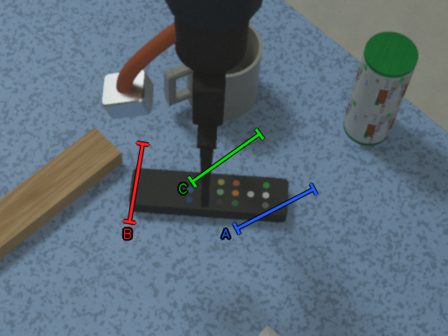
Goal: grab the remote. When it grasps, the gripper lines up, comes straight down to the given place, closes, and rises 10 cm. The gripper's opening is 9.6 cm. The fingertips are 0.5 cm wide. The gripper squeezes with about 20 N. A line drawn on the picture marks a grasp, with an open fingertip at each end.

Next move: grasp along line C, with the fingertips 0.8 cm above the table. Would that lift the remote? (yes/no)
no
